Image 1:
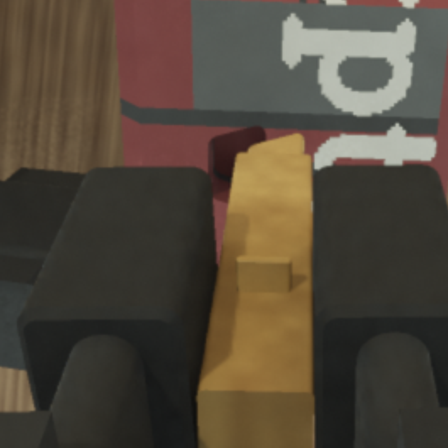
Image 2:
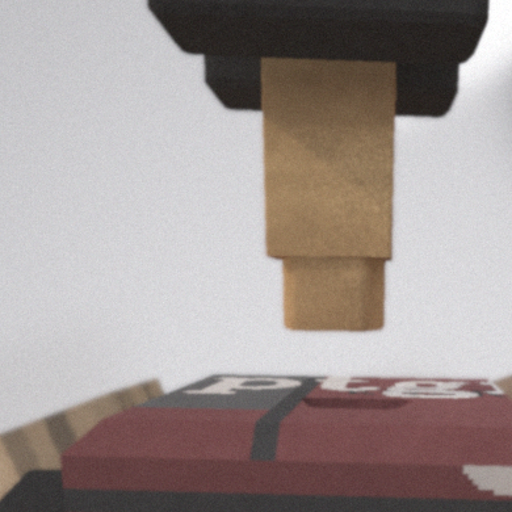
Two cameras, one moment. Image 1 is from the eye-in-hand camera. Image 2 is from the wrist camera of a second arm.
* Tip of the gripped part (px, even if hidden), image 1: [275, 175]
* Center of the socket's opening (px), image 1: [236, 169]
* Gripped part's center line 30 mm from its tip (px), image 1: [261, 378]
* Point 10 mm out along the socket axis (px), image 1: [229, 216]
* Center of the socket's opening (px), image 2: [355, 403]
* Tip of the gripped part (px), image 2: [331, 330]
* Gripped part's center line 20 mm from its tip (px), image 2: [331, 85]
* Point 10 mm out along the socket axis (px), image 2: [356, 283]
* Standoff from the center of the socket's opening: 6 mm
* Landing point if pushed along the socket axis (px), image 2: [331, 396]
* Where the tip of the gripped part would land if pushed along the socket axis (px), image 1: [277, 149]

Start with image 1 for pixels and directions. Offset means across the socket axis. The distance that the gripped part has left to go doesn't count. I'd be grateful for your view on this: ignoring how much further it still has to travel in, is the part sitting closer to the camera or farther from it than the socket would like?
closer

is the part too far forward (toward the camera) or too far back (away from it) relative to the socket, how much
too far forward, 3 mm

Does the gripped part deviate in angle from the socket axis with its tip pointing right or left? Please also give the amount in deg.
0 degrees

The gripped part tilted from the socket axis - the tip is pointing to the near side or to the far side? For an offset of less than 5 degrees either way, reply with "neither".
neither

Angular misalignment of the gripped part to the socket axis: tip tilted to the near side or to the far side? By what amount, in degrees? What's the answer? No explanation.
0 degrees
